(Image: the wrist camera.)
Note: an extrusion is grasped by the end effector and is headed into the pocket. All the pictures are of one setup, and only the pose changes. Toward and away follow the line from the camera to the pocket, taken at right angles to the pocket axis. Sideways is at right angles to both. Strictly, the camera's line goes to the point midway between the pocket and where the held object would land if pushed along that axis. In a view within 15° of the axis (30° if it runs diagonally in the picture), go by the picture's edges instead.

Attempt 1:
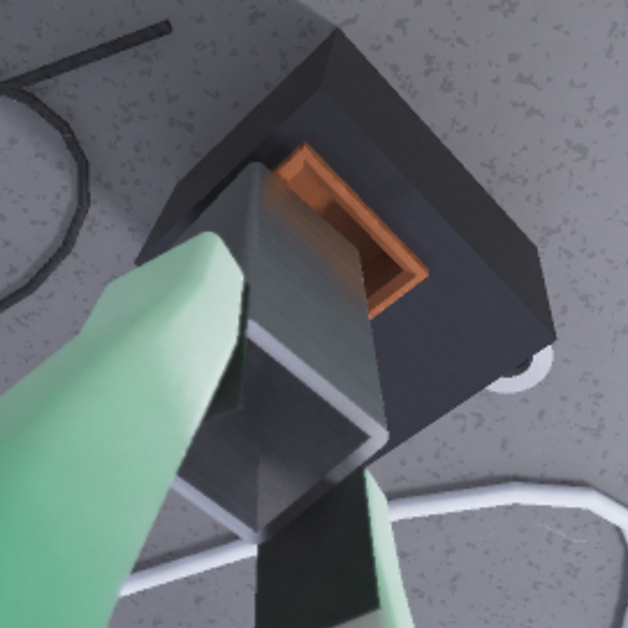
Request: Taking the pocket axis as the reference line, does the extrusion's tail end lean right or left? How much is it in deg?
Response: 6° right
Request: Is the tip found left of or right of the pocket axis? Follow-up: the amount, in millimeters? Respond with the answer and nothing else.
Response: 8.8 mm left
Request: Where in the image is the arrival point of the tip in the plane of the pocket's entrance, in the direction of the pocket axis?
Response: x=264, y=243

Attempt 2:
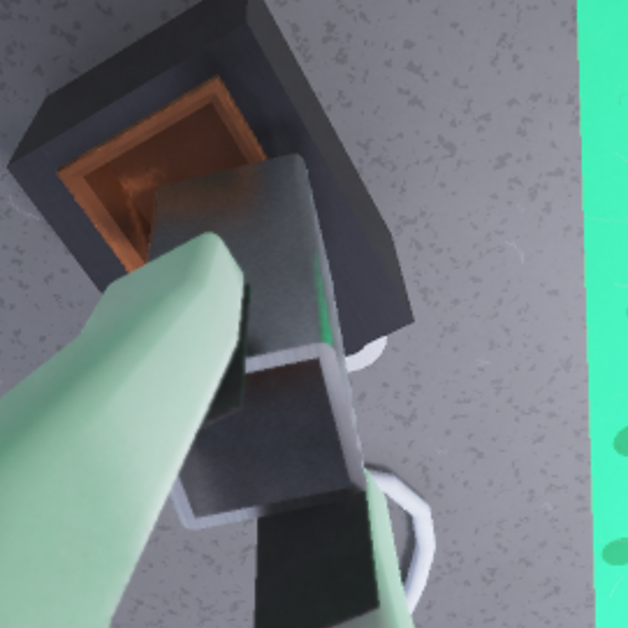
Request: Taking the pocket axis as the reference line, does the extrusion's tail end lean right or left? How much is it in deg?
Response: 2° right
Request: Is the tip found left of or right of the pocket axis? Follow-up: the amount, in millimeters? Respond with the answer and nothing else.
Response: 12.6 mm right
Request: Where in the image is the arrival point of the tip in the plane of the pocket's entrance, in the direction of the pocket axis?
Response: x=246, y=222

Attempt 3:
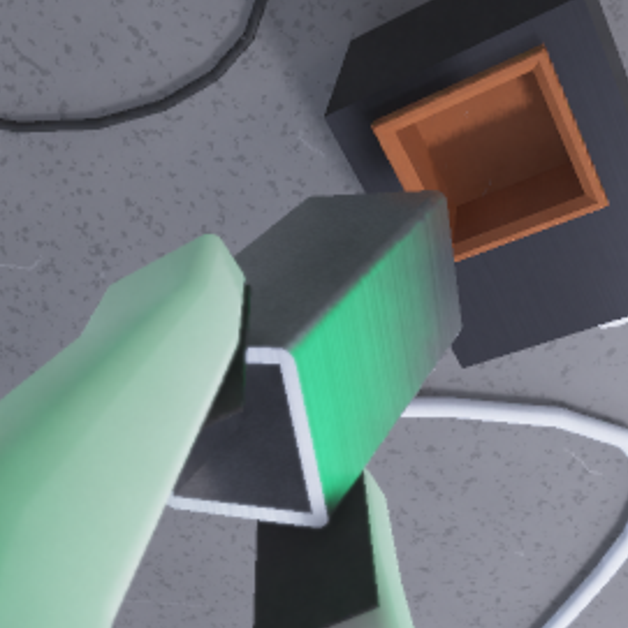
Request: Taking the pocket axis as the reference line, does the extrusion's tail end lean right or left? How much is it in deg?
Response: 16° left
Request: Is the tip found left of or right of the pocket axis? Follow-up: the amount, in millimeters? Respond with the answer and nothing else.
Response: 19.5 mm left
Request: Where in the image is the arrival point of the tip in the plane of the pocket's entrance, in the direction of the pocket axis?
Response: x=396, y=191

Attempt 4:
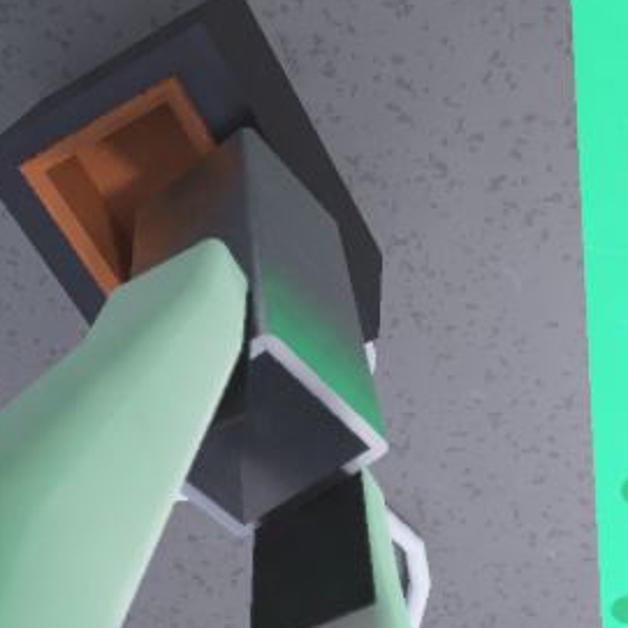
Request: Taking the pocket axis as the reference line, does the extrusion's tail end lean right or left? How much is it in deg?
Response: 13° right
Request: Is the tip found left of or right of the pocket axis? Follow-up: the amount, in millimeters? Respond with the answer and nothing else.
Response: 18.5 mm right
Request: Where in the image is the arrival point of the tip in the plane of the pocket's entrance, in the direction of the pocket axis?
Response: x=240, y=214
